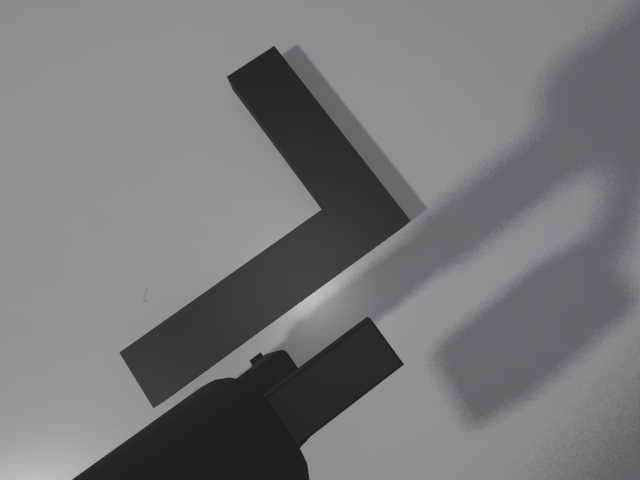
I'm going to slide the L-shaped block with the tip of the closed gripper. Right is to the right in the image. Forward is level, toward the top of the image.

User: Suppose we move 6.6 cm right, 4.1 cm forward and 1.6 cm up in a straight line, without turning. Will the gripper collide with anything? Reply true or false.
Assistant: false
